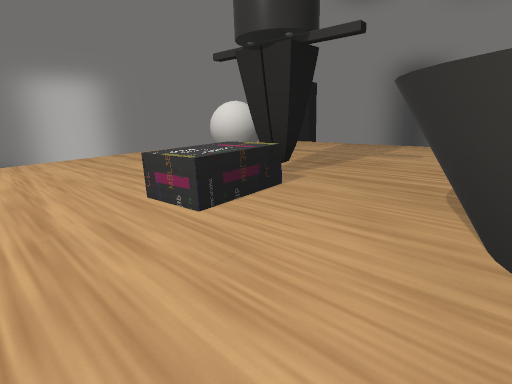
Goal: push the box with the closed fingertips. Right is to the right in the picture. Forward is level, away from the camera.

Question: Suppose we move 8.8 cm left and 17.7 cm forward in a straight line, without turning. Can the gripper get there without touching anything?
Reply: No
